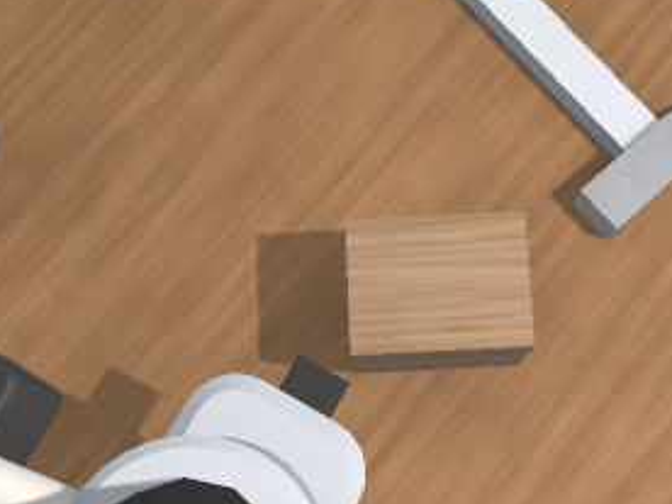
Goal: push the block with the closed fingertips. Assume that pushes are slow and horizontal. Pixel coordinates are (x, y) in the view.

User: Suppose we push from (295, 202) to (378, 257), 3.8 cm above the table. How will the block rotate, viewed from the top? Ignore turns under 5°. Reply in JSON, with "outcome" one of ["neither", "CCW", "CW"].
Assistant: {"outcome": "neither"}
